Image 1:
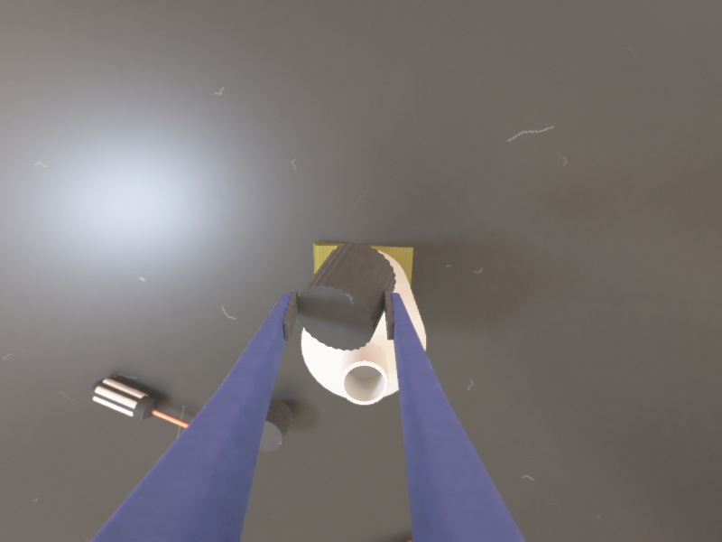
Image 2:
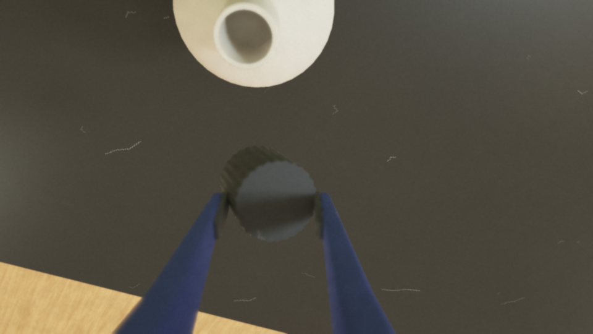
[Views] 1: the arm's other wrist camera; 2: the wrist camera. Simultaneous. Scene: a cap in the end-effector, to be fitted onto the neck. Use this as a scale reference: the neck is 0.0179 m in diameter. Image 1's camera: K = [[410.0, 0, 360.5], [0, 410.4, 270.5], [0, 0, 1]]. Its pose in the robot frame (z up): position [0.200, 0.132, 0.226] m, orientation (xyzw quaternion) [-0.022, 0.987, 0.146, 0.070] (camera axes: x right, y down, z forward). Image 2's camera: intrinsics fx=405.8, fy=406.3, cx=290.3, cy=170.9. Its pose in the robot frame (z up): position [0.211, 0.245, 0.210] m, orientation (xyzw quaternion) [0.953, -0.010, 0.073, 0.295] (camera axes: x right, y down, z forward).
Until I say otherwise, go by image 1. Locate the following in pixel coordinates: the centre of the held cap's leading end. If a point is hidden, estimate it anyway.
(360, 274)

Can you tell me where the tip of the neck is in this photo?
(364, 383)

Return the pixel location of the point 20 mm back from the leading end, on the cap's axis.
(336, 315)

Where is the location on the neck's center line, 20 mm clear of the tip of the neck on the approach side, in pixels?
(364, 419)

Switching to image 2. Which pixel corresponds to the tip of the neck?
(245, 37)

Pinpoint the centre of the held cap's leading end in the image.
(256, 180)

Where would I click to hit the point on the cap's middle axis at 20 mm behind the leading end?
(275, 200)

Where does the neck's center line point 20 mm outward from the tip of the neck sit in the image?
(237, 63)

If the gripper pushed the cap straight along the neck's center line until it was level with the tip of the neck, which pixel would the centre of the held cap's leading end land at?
(257, 169)

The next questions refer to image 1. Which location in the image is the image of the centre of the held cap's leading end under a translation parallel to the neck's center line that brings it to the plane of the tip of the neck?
(360, 268)

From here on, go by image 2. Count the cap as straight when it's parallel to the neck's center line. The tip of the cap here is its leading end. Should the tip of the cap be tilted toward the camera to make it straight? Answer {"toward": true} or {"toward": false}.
{"toward": true}

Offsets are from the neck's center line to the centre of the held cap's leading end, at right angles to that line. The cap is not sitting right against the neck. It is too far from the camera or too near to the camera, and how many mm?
Too far from the camera, by 41.8 mm.

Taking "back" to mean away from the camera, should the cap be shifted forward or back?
forward

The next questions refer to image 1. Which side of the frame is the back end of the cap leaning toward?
Left

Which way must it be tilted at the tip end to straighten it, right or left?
left

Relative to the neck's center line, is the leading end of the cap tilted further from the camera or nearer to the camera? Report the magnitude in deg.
Nearer, 19 degrees

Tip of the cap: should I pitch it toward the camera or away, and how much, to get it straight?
Away, 19°

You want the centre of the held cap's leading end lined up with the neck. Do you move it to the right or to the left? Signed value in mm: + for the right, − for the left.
1.0

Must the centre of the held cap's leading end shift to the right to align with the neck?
Yes
